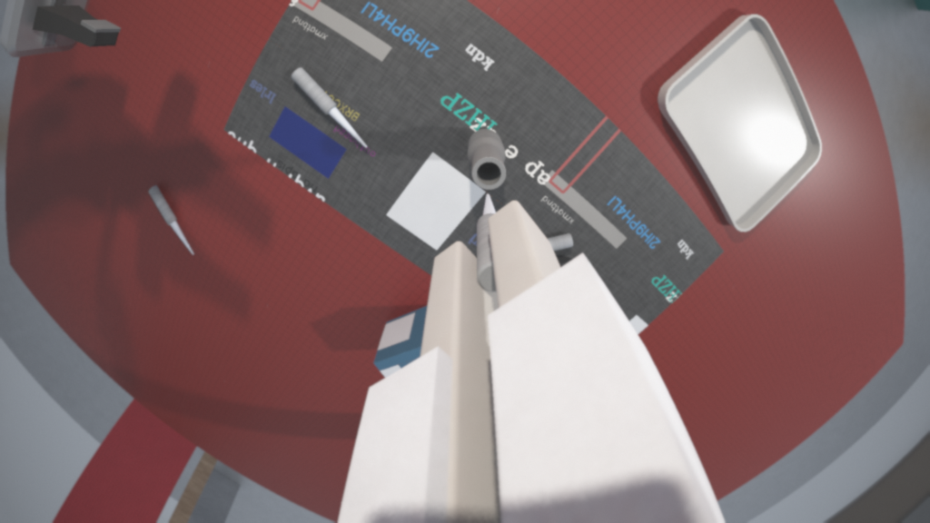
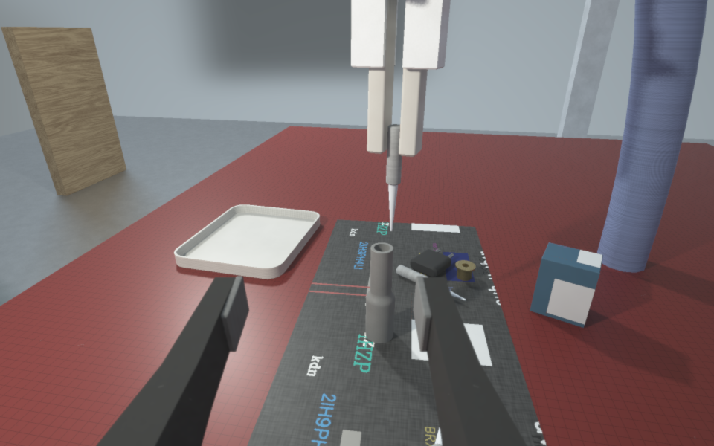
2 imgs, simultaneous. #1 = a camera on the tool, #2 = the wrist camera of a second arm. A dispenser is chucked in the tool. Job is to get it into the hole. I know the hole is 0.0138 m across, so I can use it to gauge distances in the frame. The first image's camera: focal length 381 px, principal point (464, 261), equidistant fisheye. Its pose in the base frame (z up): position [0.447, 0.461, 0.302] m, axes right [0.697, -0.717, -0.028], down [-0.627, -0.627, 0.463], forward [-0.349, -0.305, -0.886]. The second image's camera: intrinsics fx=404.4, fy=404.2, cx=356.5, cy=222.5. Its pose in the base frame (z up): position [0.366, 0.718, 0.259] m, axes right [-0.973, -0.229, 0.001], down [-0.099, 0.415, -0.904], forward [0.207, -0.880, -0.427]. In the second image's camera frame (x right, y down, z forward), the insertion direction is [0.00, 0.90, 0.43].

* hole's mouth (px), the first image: (488, 173)
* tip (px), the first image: (487, 195)
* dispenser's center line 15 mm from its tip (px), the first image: (488, 204)
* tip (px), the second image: (391, 230)
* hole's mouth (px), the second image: (382, 247)
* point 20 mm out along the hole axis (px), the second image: (382, 226)
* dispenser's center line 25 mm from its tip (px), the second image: (392, 203)
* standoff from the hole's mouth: 14.4 mm
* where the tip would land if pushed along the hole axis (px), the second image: (390, 245)
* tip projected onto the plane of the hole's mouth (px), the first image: (487, 187)

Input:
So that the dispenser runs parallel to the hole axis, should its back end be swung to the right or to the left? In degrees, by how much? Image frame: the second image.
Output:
0.0°

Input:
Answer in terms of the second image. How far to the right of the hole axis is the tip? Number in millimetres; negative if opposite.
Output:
7.3

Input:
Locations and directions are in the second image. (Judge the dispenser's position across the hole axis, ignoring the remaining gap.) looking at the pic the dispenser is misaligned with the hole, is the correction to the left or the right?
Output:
to the left

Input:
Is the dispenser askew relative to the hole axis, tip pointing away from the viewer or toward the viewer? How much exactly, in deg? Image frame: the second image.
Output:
0.0°

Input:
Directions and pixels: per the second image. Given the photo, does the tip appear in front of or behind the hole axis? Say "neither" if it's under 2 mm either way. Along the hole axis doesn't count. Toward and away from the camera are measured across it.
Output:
behind

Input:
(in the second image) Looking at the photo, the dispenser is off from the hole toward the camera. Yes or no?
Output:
No

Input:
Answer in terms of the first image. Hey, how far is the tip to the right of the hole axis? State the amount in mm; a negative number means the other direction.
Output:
-1.9

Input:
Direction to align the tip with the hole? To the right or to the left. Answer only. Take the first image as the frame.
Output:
right
